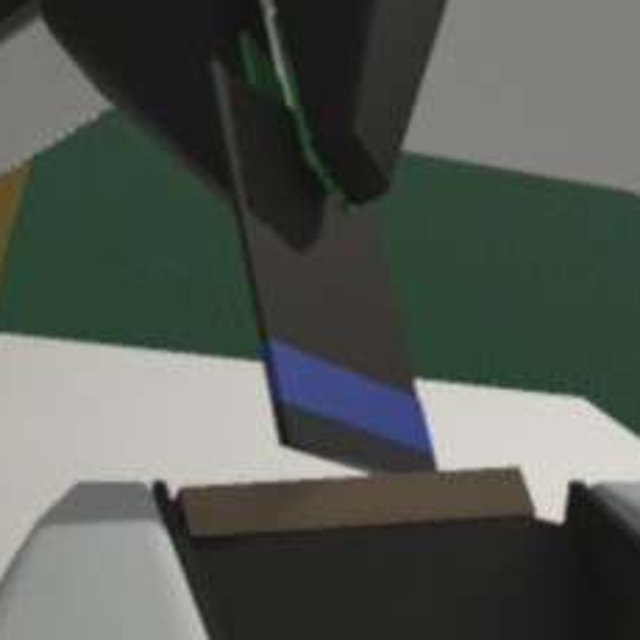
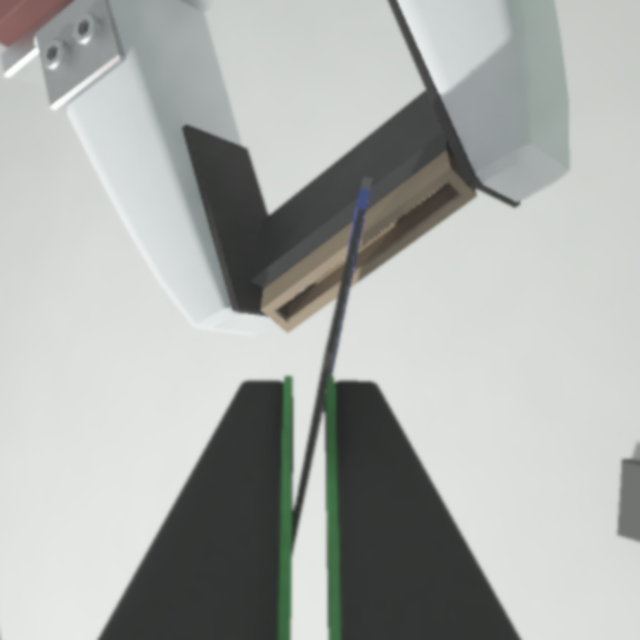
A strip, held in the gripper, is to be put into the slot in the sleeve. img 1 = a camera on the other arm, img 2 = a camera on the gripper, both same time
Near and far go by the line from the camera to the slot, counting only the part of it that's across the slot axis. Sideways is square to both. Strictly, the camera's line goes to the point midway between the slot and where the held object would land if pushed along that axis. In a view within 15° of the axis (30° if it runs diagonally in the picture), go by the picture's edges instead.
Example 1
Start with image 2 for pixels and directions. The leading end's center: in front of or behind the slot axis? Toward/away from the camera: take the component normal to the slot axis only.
behind

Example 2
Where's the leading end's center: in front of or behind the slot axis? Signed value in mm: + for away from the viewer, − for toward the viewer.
2.1

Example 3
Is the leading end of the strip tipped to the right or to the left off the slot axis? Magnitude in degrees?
right, 6°

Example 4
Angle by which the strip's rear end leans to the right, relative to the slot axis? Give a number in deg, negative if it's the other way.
-6

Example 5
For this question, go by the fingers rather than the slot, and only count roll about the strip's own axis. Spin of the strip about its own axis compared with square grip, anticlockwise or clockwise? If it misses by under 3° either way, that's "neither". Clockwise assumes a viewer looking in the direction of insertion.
clockwise

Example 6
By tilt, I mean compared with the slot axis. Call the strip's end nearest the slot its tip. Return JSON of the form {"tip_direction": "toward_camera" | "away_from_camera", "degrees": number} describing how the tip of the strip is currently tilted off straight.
{"tip_direction": "away_from_camera", "degrees": 7}

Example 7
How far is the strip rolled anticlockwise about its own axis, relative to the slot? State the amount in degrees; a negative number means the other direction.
39

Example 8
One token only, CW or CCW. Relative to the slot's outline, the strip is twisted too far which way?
CCW
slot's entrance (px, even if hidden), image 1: [343, 489]
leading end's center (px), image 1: [367, 470]
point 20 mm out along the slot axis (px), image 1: [292, 314]
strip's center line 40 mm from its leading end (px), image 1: [287, 114]
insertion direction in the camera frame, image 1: [0.11, 0.84, -0.52]
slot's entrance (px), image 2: [364, 255]
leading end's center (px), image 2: [348, 277]
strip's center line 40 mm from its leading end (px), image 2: [303, 480]
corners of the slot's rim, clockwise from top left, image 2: [276, 311], [448, 183], [459, 195], [287, 320]
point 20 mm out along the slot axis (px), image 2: [367, 352]
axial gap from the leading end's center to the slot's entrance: 2.0 mm
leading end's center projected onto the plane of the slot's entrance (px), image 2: [348, 269]
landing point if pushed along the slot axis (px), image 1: [372, 488]

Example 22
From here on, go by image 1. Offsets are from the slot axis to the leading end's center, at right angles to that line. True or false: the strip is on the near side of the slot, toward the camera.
False

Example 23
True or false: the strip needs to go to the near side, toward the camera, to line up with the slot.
True

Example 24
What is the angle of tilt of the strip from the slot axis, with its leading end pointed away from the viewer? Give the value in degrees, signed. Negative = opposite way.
8

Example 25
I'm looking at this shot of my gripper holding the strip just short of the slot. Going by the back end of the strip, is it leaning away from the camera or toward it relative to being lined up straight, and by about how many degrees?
Toward the camera, 8°
